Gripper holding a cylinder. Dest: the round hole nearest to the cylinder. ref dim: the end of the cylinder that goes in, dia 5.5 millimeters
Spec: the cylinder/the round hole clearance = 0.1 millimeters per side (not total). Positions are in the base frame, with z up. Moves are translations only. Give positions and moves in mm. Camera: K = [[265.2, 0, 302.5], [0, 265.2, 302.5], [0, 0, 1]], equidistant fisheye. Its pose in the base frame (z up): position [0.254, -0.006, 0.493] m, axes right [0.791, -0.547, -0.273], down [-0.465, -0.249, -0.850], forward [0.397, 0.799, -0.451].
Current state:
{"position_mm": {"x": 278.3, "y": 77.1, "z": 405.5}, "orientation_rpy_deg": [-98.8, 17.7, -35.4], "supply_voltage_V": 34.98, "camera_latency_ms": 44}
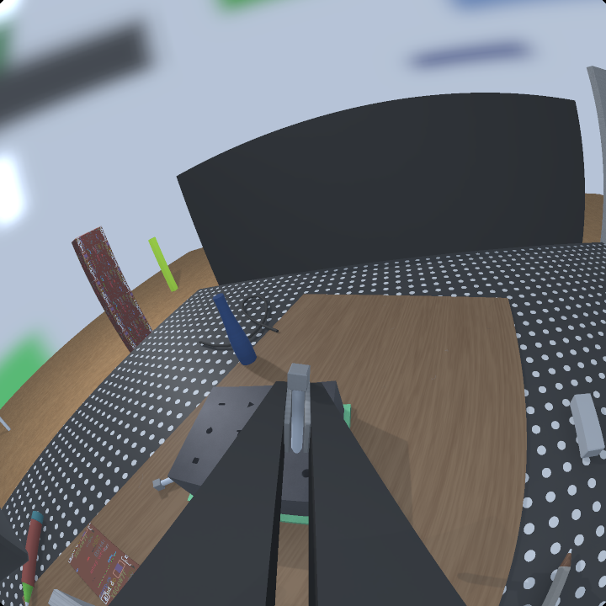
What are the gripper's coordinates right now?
{"x": 278.3, "y": 77.1, "z": 405.5}

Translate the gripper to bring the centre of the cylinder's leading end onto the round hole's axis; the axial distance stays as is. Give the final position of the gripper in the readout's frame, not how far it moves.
{"x": 276.2, "y": 78.7, "z": 405.5}
